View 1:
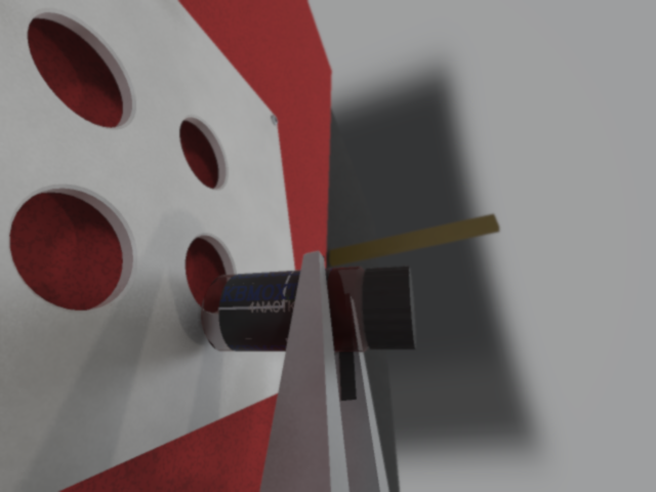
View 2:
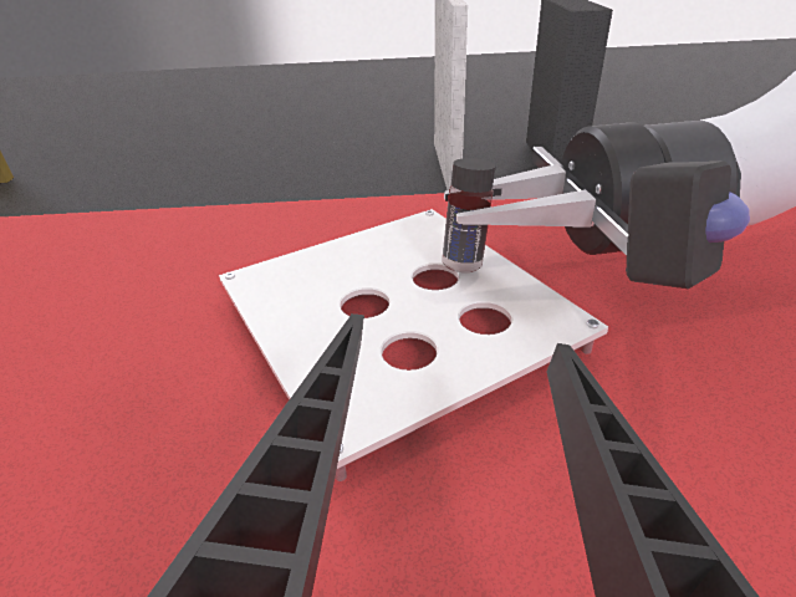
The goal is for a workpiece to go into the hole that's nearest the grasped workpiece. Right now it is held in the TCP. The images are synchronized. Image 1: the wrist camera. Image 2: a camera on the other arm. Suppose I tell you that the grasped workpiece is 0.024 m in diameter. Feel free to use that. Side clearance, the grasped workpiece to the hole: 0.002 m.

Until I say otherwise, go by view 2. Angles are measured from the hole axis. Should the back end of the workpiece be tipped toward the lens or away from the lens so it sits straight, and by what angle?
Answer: Toward the lens, 6.5°

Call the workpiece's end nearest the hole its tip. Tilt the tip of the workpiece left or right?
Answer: Right

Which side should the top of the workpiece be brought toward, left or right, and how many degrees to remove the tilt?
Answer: Left, 4.6°

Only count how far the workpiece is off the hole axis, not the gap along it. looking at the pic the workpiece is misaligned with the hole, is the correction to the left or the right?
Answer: to the left

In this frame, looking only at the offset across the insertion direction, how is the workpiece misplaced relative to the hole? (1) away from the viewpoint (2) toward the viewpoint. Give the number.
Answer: 1

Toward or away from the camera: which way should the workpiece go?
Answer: Toward the camera
